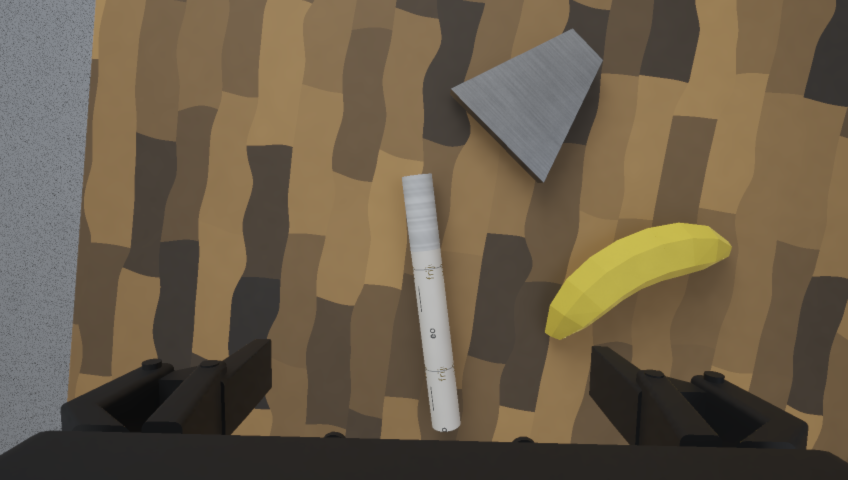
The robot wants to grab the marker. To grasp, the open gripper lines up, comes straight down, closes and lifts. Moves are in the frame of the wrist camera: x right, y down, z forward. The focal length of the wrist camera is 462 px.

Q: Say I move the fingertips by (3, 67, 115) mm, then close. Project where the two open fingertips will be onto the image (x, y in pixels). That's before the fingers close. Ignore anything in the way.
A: (342, 426) and (523, 431)

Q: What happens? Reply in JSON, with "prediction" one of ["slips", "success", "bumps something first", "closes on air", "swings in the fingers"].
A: {"prediction": "success"}

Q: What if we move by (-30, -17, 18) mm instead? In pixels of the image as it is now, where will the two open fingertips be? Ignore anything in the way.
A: (205, 302) and (488, 308)
